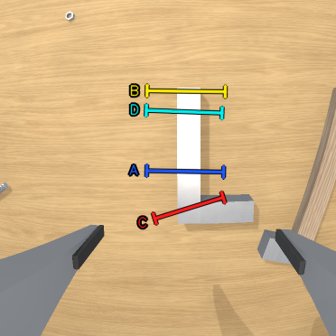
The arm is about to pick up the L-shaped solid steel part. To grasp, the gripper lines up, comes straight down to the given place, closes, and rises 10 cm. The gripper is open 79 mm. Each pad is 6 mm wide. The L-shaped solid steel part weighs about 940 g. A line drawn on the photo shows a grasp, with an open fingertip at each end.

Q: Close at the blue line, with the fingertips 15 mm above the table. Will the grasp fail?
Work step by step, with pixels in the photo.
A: Open fingertips: [146, 170] and [223, 172]
Way in: clear.
The fingers overlap it by 13 mm from their tips.
Width at the pads: 22 mm
Once gripped, the pads press on it head-on.
Weight: about 940 g
Center of mass: [199, 171], 12 mm horizontally from the middle of where it's gripped
The pads can hold that.
Answer: No.
